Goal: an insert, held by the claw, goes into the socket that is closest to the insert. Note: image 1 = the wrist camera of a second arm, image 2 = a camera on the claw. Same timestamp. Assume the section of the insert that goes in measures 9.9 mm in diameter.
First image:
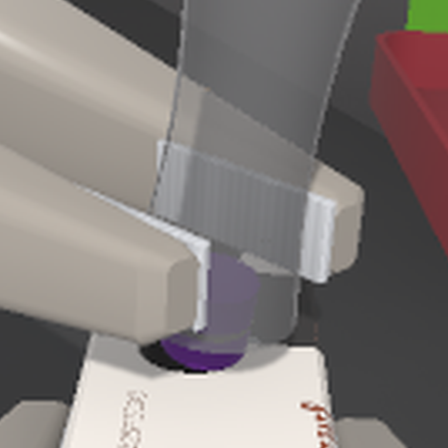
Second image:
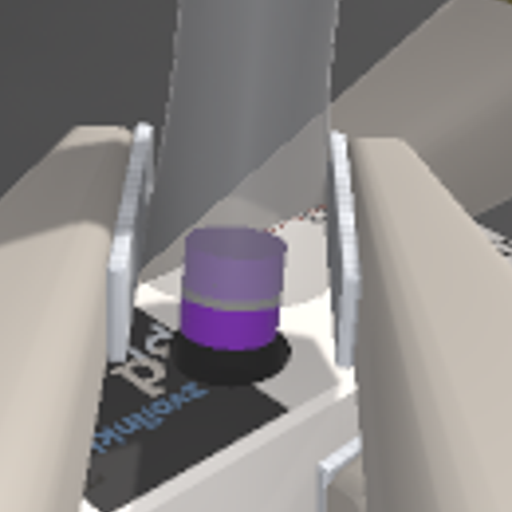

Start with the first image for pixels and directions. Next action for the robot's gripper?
Swing the insert's rear end 6° to the left and 10° further from the camera, pivoting on its tip. Move the insert 0.0013 m to the left and 0.0010 m further from the camera. Then guide it straight in.
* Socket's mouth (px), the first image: (190, 348)
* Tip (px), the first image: (202, 344)
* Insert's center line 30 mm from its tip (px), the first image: (249, 100)
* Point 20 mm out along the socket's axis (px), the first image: (199, 180)
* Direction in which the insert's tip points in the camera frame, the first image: [-0.18, 0.77, 0.61]
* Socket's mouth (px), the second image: (229, 349)
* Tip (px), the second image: (228, 330)
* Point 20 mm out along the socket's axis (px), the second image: (236, 167)
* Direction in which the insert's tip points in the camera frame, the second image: [-0.10, 0.97, 0.22]
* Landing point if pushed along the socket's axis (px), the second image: (227, 339)
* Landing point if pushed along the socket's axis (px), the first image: (202, 353)
